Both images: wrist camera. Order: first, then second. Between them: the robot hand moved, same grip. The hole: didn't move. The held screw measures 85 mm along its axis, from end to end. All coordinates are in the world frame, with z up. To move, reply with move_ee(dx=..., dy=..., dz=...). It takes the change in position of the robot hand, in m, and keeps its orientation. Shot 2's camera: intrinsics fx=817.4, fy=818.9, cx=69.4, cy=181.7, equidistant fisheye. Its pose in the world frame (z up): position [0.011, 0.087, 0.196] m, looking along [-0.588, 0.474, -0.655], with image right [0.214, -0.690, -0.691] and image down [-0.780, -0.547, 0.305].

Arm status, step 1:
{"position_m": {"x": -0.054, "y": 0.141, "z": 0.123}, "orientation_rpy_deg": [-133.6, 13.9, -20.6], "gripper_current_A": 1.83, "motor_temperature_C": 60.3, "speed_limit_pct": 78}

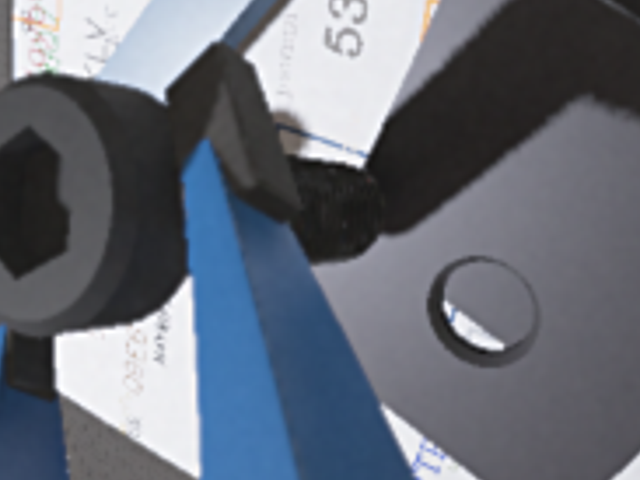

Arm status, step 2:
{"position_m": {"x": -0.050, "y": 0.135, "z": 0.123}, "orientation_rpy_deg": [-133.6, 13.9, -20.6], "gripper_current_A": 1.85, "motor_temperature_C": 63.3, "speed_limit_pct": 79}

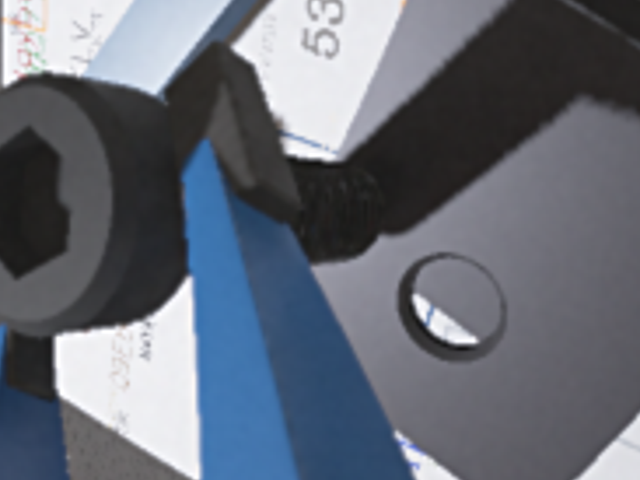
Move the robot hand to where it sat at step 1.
move_ee(dx=-0.004, dy=0.006, dz=0.000)
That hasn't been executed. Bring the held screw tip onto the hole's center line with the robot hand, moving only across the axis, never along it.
move_ee(dx=-0.007, dy=-0.028, dz=0.000)
